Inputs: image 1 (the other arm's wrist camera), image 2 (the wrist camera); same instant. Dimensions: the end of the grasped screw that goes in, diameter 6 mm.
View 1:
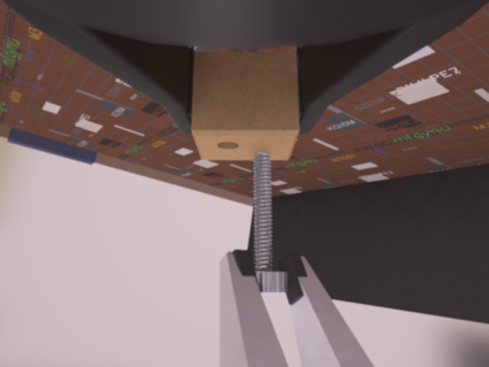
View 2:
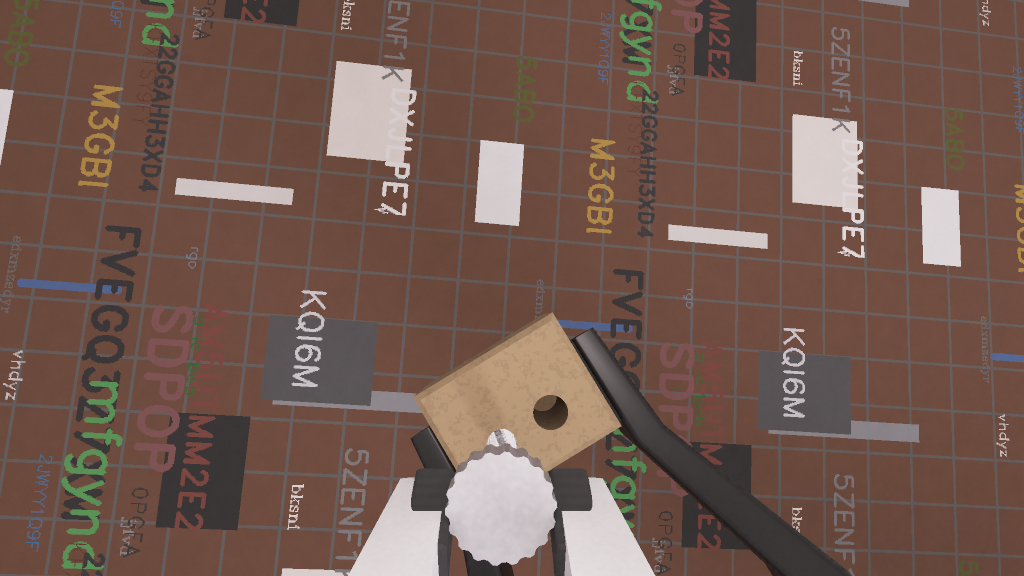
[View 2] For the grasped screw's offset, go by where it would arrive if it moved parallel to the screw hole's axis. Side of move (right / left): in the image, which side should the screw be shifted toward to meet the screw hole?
Right

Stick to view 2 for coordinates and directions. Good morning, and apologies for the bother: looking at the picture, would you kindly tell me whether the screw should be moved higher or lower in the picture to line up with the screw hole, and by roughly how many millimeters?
Higher, by 5.6 mm
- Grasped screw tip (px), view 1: [262, 154]
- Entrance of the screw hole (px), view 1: [228, 145]
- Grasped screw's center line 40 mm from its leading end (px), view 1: [263, 278]
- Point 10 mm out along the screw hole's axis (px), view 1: [227, 174]
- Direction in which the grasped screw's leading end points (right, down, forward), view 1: [0.00, -0.97, 0.26]
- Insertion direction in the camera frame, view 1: [0.00, -0.96, 0.27]
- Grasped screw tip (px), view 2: [501, 443]
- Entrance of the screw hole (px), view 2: [550, 412]
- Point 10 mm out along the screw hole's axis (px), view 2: [554, 420]
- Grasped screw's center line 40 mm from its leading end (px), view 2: [501, 499]
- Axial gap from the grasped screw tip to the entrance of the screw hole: 2.9 mm
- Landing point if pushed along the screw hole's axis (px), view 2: [501, 440]
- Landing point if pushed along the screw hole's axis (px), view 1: [262, 145]
